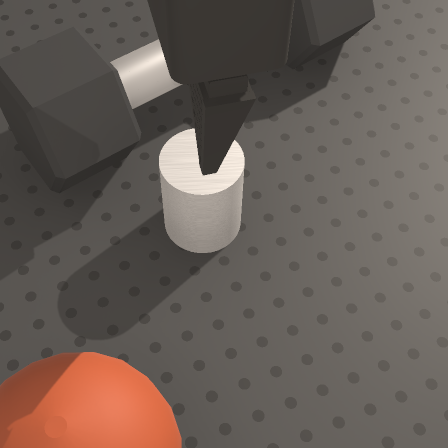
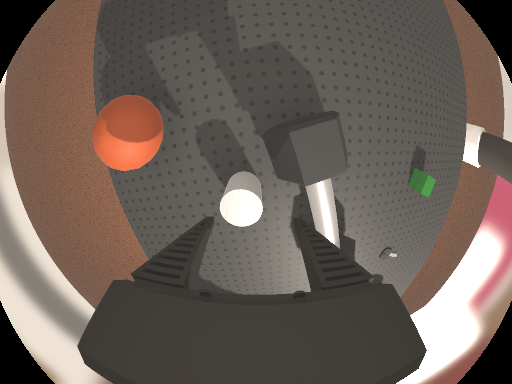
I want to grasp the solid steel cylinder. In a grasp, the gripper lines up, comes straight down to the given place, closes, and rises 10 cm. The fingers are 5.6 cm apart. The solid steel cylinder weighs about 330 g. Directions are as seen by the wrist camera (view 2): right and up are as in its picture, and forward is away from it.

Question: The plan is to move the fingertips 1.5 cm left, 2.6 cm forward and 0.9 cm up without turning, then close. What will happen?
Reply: It's held firmly, and lifts cleanly.
